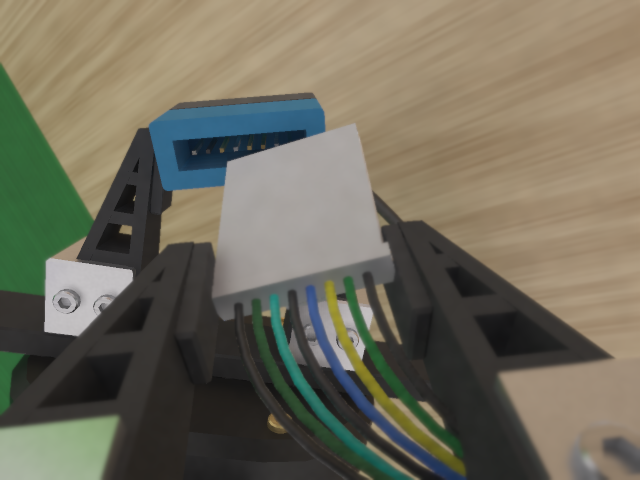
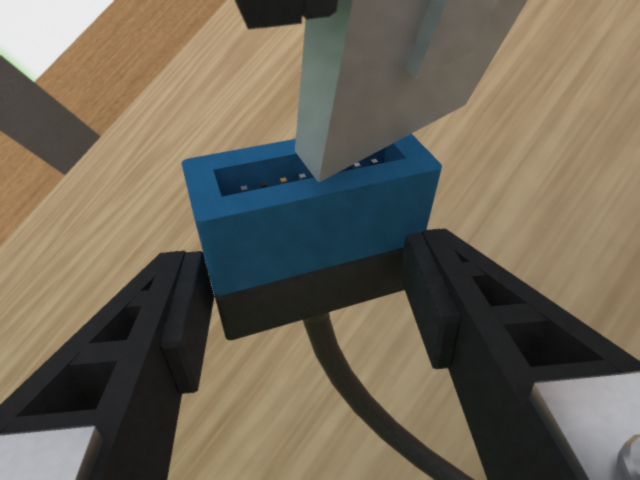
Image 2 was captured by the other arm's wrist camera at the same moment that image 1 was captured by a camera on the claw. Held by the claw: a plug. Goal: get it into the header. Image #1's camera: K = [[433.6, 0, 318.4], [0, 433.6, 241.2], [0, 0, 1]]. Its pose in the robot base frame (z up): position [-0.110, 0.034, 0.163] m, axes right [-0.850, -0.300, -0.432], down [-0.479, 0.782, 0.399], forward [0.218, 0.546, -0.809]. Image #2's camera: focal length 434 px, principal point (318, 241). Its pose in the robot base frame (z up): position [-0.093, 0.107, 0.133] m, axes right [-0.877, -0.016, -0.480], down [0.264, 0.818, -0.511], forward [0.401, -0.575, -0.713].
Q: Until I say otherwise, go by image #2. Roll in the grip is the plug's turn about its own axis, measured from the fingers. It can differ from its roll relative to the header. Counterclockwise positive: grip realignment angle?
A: -15.7°
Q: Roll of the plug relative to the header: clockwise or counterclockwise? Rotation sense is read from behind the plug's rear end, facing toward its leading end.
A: counterclockwise
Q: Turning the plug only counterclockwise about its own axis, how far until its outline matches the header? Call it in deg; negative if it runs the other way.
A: -15.2
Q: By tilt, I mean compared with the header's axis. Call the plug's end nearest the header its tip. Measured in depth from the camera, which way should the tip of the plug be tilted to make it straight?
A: Toward the camera
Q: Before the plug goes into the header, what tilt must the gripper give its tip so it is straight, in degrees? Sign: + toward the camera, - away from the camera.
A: +21.3°
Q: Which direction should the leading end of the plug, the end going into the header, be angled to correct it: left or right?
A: right
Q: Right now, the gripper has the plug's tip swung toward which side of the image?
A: Left
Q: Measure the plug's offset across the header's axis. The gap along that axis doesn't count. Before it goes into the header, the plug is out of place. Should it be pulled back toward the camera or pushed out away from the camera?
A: Pulled back
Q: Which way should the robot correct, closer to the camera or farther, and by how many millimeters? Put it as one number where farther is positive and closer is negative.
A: -3.5 mm
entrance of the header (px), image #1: (241, 150)
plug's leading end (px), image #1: (294, 153)
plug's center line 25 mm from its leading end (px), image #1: (299, 264)
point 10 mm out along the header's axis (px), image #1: (237, 165)
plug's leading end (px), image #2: (383, 128)
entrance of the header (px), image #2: (311, 163)
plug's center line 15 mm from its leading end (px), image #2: (422, 24)
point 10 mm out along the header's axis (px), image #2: (311, 86)
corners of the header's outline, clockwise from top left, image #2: (213, 169), (387, 136), (406, 158), (221, 196)
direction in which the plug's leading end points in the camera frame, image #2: [-0.10, 0.40, 0.91]
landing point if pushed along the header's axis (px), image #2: (380, 151)
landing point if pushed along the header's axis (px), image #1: (293, 148)
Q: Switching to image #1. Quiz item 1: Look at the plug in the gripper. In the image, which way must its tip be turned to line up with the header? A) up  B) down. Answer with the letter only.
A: B
